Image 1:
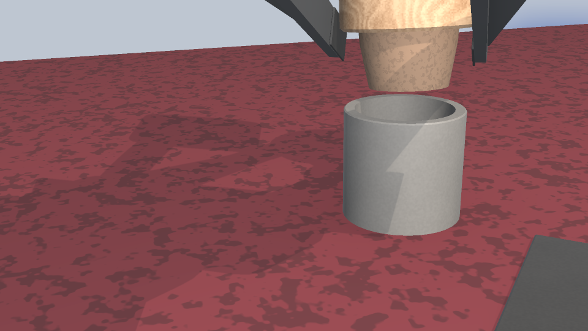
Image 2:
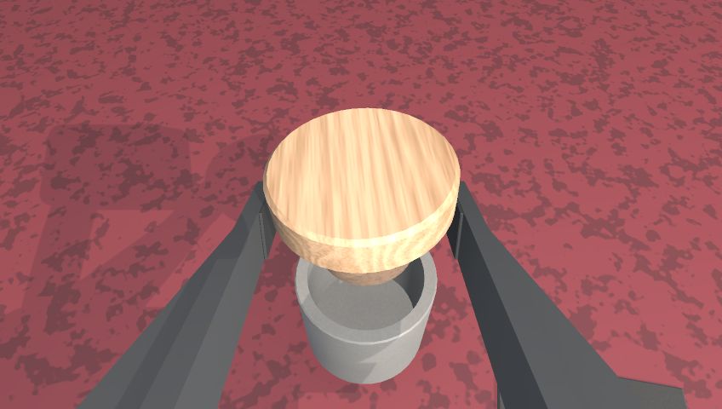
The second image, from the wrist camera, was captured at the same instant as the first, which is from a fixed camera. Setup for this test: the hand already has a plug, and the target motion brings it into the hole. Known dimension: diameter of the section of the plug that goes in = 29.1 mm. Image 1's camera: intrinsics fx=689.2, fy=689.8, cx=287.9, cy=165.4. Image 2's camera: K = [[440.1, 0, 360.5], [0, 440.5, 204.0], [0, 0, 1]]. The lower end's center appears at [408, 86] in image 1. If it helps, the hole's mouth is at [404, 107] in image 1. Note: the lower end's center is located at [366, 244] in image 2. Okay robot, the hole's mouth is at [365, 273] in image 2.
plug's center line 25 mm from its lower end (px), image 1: [407, 2]
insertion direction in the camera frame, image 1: [0.02, 0.94, 0.33]
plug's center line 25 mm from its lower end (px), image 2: [361, 173]
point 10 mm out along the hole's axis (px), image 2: [366, 253]
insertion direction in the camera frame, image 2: [0.00, 0.60, 0.80]
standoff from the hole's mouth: 5.4 mm
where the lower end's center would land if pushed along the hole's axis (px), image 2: [366, 255]
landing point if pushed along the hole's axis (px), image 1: [407, 103]

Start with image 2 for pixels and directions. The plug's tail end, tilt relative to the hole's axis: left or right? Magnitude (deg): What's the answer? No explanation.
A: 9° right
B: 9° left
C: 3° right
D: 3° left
D

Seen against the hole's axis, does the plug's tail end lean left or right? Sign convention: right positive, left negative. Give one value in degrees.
-3

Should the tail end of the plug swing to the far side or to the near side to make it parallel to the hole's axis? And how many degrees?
near side, 5°

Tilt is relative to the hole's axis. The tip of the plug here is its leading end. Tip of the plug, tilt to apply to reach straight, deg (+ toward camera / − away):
-5°

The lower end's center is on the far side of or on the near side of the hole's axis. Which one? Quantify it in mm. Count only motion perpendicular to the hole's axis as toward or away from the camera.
far side, 5.3 mm

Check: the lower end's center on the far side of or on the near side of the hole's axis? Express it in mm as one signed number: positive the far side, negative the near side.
5.3
